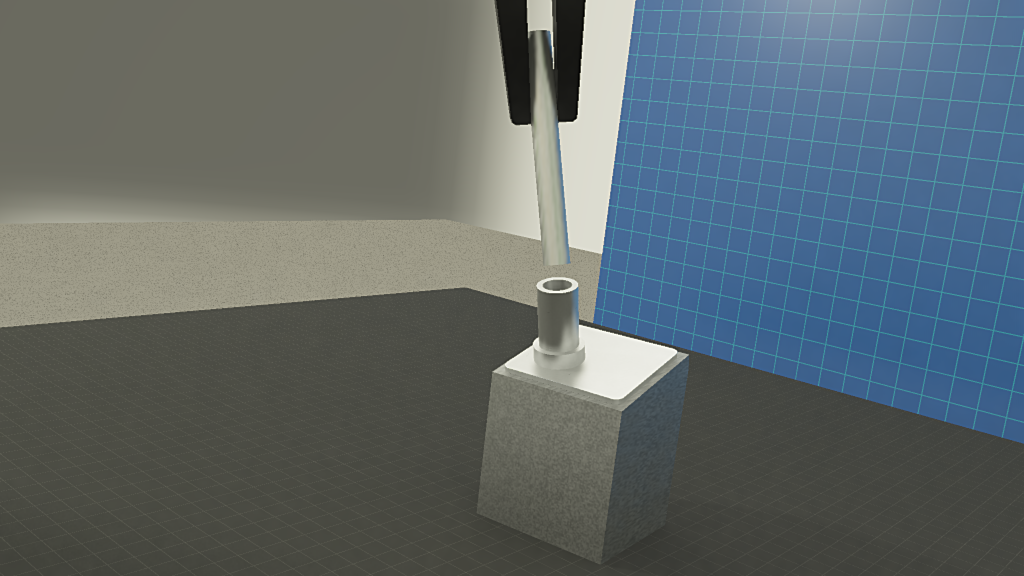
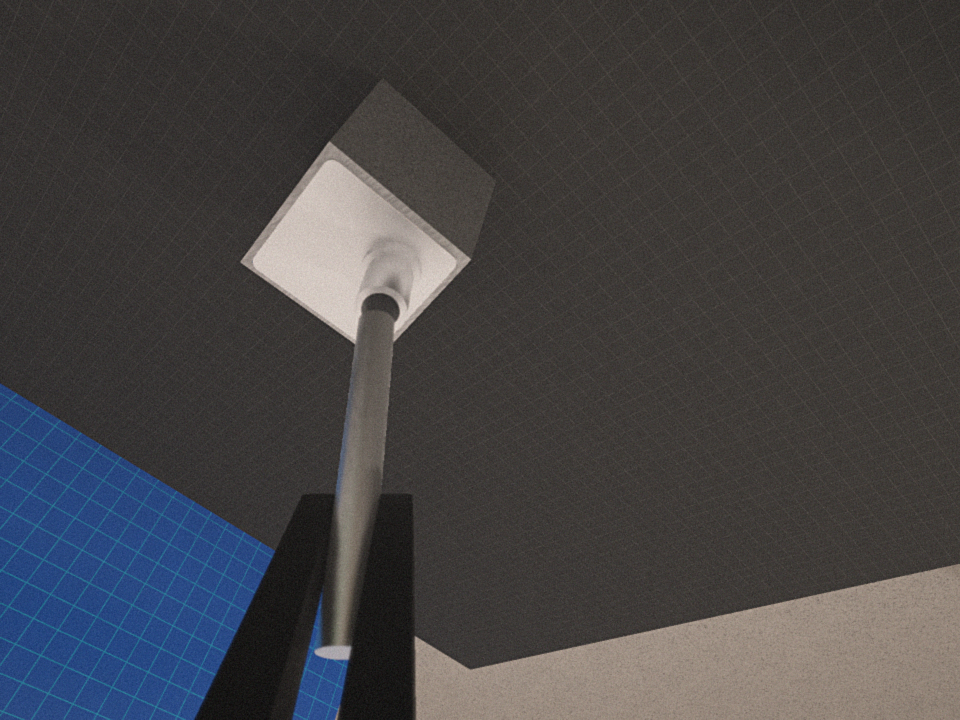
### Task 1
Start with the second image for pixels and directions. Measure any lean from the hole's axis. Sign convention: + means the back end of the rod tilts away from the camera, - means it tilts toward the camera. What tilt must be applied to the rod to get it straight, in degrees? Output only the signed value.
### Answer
-19

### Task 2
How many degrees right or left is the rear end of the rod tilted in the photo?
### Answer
7° right.
